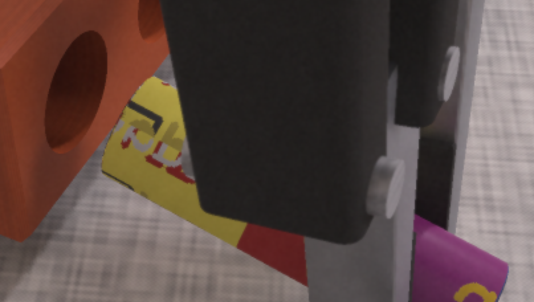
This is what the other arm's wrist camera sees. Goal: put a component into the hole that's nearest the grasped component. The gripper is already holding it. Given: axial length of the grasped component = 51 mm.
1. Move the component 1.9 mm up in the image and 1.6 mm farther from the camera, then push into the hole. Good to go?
Not yet. Swing the component's rear end 9.7° up in the image and 9.3° closer to the camera, pivoting on its tip. Then make that move, and guide it straight in.
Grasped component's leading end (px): (127, 125)
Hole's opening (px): (77, 93)
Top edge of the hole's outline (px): (96, 31)
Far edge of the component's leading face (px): (138, 126)
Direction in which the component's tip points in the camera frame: [-0.86, -0.49, 0.14]
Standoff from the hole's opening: 8.9 mm
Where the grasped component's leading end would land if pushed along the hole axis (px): (68, 105)
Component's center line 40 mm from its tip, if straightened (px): (429, 226)
